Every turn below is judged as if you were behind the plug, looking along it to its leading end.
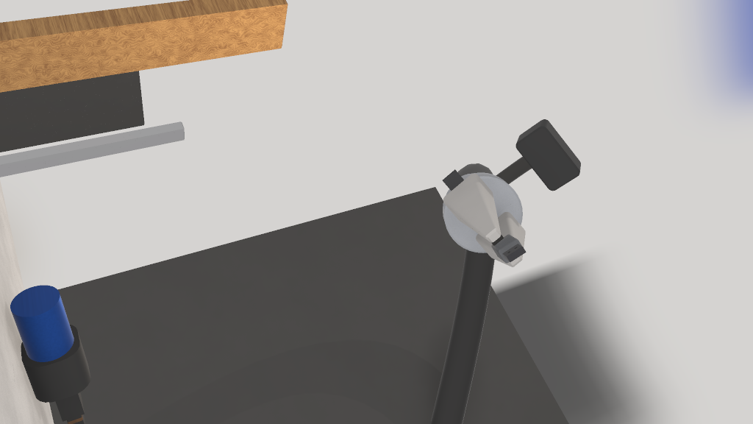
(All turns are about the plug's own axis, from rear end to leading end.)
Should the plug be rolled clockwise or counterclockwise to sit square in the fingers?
clockwise
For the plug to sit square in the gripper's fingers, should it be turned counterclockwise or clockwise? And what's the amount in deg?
8 degrees clockwise
